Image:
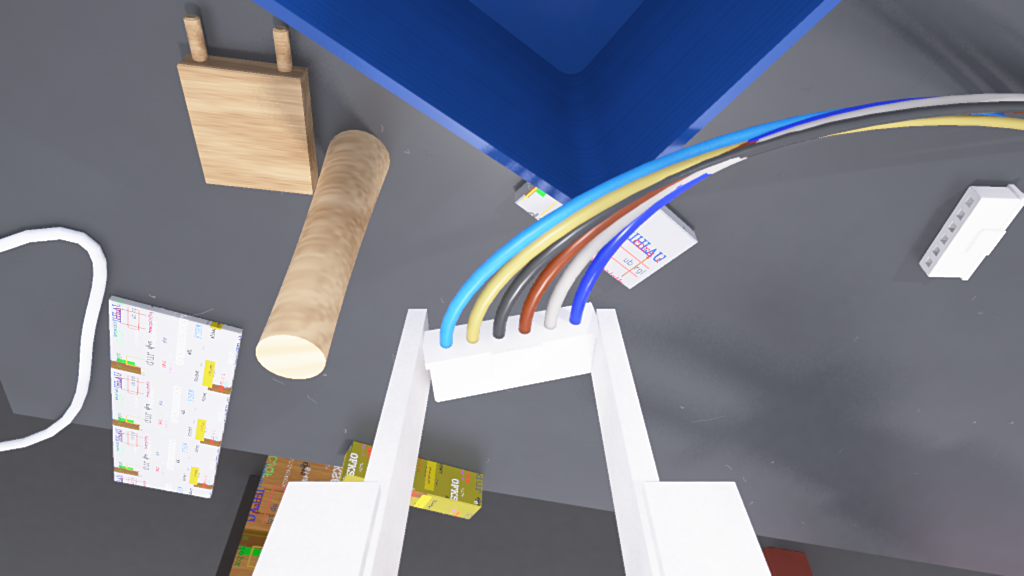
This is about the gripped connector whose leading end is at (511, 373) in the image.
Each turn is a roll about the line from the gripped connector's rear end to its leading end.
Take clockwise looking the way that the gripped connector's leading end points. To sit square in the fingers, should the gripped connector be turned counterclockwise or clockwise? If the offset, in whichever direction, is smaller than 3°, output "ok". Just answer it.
clockwise
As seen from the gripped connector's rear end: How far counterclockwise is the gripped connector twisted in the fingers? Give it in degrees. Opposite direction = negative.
13
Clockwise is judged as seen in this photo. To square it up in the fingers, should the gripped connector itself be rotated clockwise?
yes
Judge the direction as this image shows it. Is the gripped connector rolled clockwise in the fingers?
no
